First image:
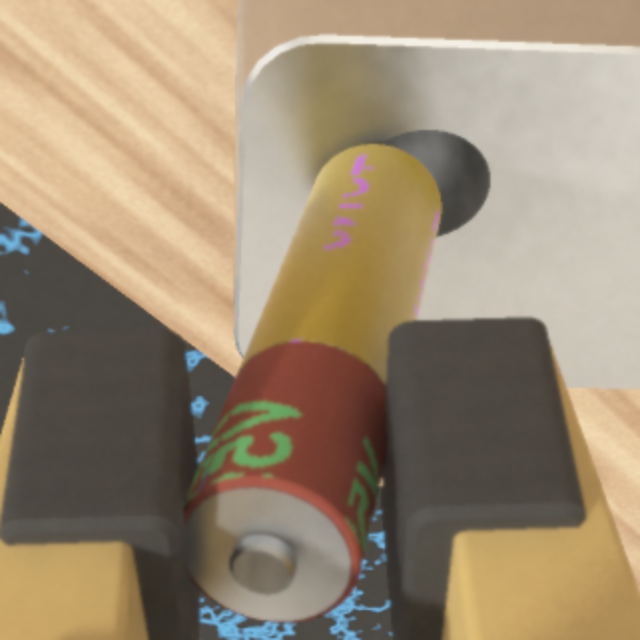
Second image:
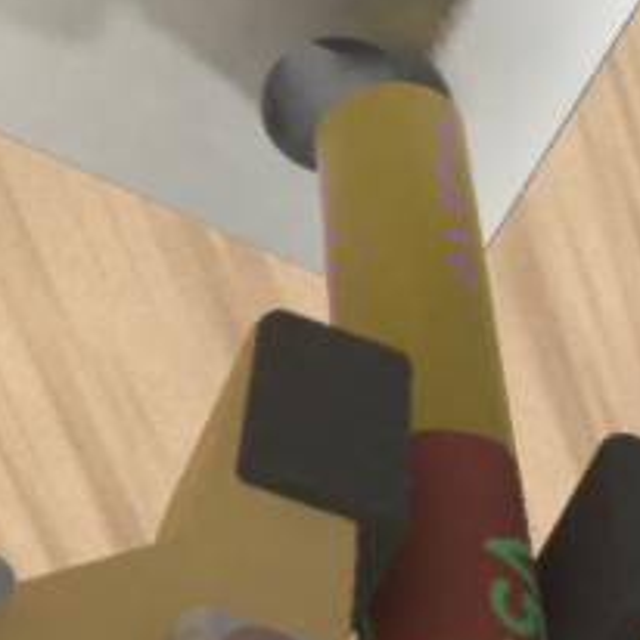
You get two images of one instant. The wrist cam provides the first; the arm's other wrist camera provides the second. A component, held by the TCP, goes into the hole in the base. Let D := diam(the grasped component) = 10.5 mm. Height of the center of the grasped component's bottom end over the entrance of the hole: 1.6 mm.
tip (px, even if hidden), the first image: (376, 203)
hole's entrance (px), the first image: (422, 186)
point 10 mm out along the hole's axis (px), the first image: (433, 268)
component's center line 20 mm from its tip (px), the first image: (336, 331)
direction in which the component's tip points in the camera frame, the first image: [0.19, -0.58, 0.80]
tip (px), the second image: (389, 133)
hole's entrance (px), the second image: (338, 107)
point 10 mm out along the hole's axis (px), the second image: (331, 177)
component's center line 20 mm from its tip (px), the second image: (416, 355)
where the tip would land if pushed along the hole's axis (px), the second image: (390, 122)
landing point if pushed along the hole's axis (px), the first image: (375, 191)

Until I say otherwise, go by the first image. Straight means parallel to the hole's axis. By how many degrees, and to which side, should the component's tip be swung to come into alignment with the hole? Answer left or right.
10.2 degrees, left

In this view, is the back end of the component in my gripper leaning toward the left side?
Yes

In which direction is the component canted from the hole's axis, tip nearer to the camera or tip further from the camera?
further

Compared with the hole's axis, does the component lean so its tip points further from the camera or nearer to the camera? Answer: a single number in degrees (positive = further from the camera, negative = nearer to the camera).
14.1

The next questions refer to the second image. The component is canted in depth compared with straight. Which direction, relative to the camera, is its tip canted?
Toward the camera

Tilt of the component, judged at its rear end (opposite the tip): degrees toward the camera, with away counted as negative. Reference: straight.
-15.7°
